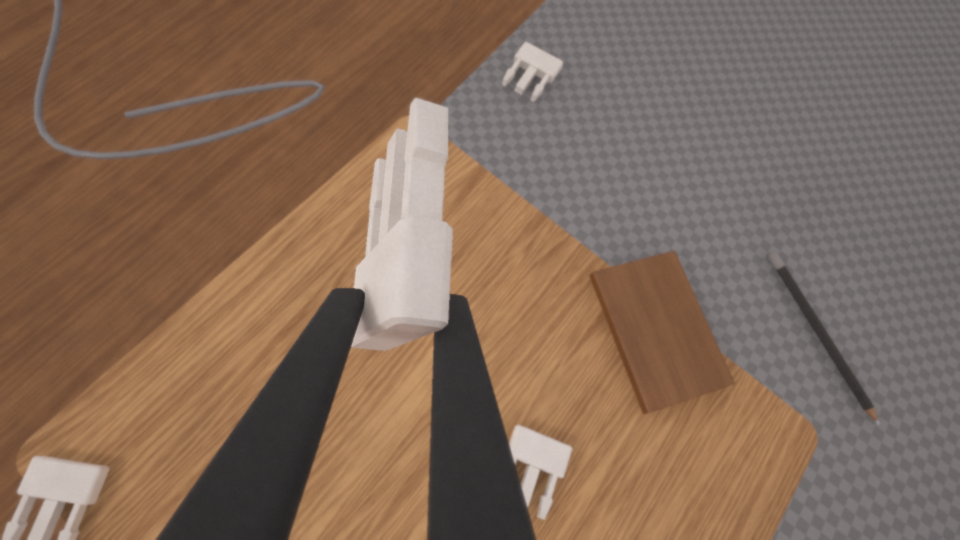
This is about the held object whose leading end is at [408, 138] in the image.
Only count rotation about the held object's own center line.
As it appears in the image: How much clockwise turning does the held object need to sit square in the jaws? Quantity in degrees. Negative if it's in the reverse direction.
-20
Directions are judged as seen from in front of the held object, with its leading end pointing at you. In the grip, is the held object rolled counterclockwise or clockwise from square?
counterclockwise
